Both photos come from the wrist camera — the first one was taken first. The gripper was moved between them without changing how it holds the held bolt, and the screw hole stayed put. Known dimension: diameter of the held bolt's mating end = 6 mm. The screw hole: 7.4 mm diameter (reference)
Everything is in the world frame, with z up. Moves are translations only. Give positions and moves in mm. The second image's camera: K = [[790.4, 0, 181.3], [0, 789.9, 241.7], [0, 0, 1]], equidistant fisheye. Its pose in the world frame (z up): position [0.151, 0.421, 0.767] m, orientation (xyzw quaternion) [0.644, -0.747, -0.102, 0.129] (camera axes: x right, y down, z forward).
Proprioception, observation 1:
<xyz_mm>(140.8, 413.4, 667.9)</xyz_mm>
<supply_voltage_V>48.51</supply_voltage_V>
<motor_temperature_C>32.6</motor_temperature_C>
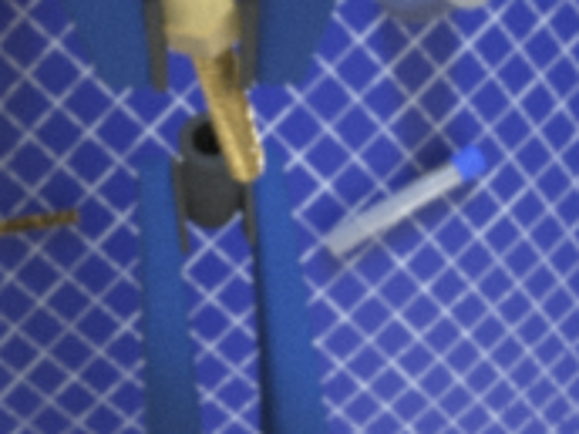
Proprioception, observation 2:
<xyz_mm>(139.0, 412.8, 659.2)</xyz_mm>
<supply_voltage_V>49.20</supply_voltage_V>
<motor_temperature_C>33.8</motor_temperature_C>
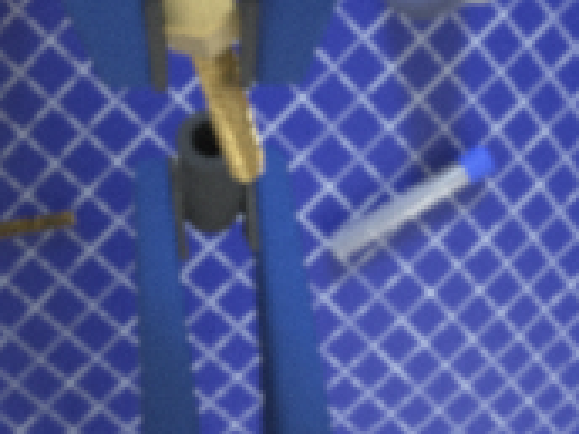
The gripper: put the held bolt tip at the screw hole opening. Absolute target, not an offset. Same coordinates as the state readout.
(143.7, 417.9, 654.7)
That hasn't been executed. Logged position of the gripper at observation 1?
(140.8, 413.4, 667.9)
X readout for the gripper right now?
139.0 mm
